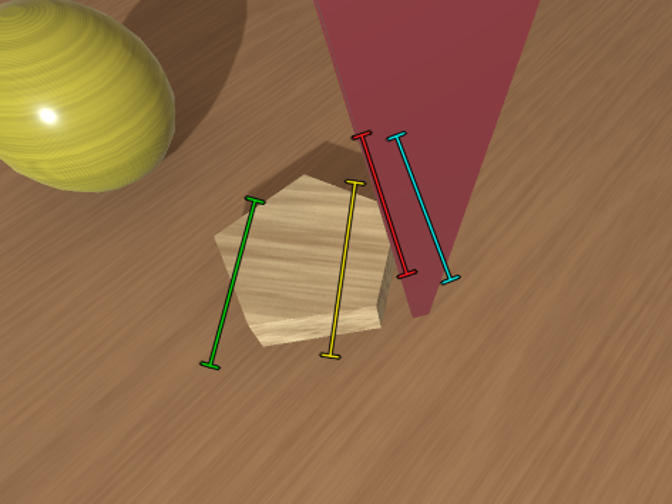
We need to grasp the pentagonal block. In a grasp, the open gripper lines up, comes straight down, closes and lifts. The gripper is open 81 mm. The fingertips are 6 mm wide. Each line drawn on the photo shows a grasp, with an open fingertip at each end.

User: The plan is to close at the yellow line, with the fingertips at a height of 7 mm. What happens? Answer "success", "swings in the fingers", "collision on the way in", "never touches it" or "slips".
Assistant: success
